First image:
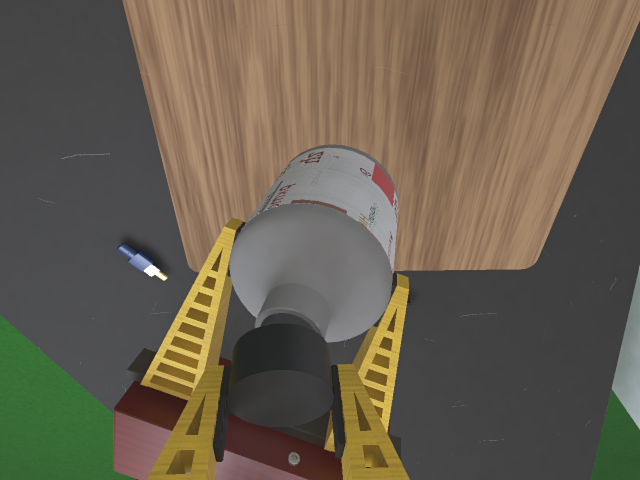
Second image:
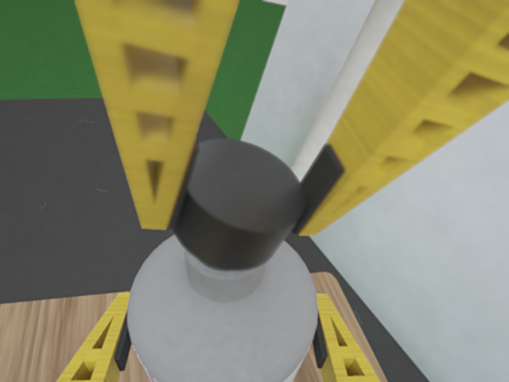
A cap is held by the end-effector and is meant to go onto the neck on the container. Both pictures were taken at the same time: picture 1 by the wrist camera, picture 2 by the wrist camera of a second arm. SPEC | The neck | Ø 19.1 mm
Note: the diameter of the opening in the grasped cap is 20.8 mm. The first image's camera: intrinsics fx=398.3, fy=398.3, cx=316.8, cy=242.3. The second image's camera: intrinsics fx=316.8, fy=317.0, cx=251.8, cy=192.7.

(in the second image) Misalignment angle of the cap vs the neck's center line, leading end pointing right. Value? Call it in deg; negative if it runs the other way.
-16
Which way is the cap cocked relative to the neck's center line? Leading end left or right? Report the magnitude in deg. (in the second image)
left, 16°
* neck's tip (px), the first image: (288, 335)
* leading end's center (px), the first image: (281, 353)
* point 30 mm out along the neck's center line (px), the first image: (249, 442)
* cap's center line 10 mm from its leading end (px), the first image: (281, 390)
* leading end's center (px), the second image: (227, 221)
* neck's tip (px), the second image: (226, 241)
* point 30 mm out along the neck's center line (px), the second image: (230, 126)
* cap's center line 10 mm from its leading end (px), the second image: (242, 189)
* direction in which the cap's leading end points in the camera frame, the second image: [-0.34, 0.67, 0.66]
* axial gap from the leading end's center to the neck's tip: 6.6 mm
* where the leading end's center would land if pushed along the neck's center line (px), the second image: (226, 240)
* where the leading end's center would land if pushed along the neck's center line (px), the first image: (288, 334)
